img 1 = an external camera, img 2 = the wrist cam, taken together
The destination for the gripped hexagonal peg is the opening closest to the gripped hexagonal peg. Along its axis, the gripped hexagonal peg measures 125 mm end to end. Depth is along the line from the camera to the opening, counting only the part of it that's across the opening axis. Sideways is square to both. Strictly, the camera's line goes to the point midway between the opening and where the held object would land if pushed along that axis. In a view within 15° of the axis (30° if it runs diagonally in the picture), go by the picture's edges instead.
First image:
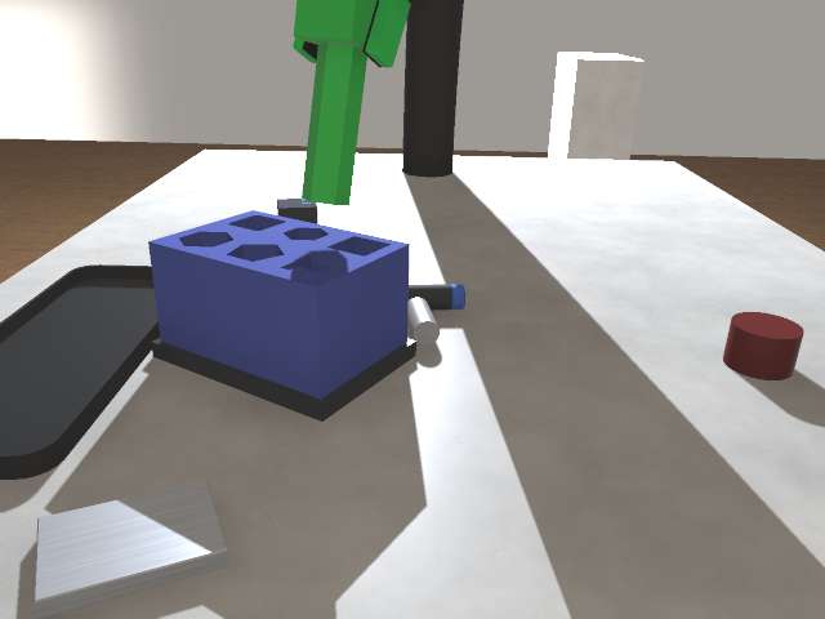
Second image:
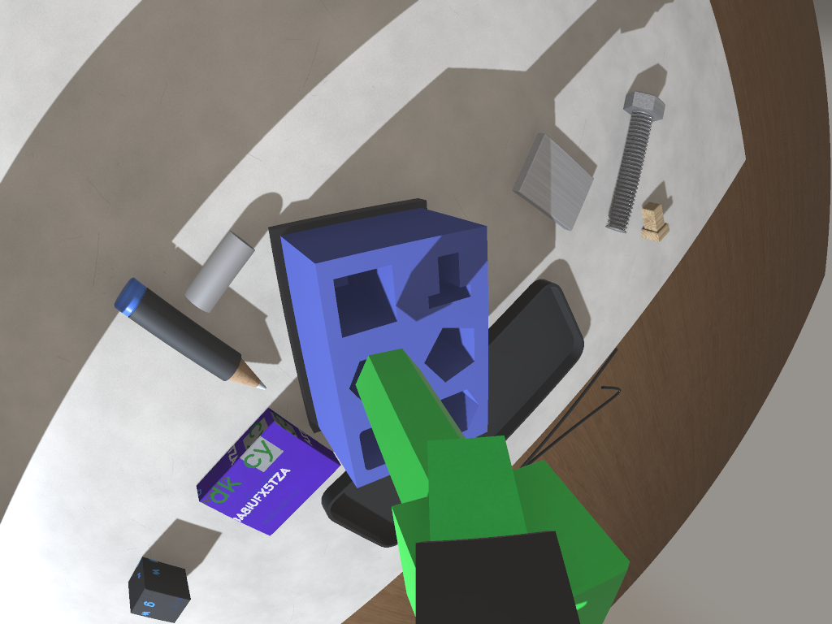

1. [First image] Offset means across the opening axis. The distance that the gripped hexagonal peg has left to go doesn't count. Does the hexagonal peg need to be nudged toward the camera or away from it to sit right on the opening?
Away from it
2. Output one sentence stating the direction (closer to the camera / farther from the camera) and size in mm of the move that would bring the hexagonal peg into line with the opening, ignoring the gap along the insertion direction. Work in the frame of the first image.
Move it 6.3 mm farther from the camera.
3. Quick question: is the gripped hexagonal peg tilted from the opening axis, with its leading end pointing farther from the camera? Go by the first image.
no
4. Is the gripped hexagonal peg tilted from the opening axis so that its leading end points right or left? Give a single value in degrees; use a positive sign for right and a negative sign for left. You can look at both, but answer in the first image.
-8.2
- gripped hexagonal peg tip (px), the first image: (325, 201)
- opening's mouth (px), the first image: (305, 233)
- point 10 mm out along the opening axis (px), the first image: (305, 217)
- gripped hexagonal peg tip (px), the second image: (388, 377)
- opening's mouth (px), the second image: (376, 379)
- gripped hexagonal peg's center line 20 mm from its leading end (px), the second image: (401, 403)
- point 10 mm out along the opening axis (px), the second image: (386, 389)
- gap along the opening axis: 21.4 mm
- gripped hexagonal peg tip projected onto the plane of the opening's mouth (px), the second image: (367, 356)
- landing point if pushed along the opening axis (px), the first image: (326, 236)
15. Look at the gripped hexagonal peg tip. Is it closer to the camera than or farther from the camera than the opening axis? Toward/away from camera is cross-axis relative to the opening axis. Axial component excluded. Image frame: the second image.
closer
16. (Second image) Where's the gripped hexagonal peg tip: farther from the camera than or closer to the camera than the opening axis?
closer
